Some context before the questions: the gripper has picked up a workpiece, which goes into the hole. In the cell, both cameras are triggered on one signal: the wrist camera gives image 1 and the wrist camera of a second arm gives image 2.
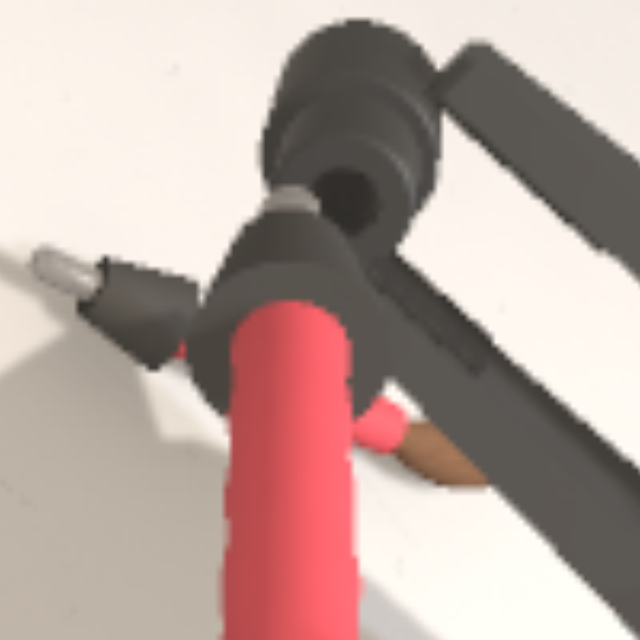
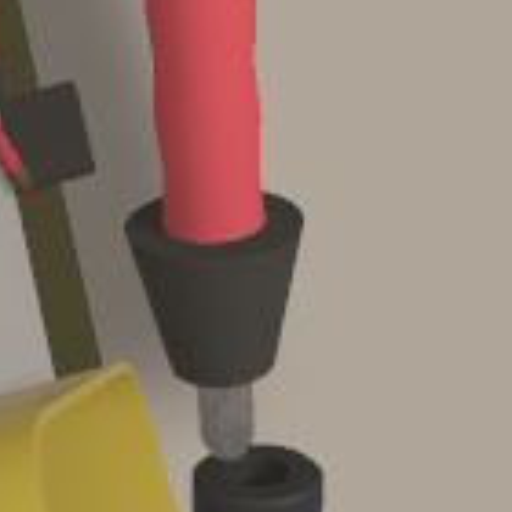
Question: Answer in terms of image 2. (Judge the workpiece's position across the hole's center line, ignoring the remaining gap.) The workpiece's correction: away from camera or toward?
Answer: Toward the camera.
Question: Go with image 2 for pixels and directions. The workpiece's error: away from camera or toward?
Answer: Away from the camera.
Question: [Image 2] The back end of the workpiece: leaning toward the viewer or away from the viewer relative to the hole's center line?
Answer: Toward
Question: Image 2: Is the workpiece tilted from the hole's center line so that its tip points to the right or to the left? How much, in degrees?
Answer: Right, 3 degrees
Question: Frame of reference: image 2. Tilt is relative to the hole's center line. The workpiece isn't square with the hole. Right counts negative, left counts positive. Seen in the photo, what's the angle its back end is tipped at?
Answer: 3°
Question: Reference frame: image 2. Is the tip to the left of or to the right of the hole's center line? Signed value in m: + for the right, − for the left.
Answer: -0.0022
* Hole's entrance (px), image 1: (342,203)
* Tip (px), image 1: (289,203)
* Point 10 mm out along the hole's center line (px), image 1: (333,257)
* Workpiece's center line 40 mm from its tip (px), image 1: (290,573)
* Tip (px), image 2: (228,450)
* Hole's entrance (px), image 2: (257,470)
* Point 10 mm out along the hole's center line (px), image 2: (258,346)
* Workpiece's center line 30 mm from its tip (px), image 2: (204,63)
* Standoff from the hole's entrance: 0.0004 m
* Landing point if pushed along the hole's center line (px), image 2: (228,454)
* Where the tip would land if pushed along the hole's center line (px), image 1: (290,201)
